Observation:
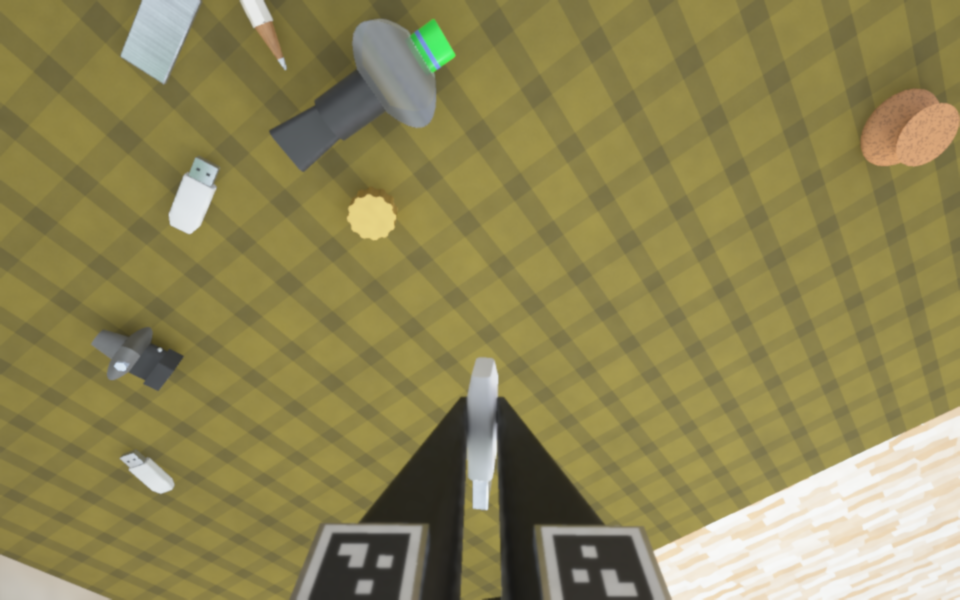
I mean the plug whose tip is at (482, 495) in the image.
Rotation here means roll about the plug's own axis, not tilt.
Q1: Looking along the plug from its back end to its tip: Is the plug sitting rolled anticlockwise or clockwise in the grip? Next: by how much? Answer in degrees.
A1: Clockwise, 7°
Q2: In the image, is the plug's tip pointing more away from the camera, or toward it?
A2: Away
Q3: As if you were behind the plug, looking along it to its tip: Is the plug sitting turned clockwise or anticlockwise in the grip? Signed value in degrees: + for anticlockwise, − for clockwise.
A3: -7
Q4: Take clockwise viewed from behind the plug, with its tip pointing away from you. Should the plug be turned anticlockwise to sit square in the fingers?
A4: Yes
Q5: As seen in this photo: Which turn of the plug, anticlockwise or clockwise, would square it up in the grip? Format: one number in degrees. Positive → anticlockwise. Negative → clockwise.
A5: 7
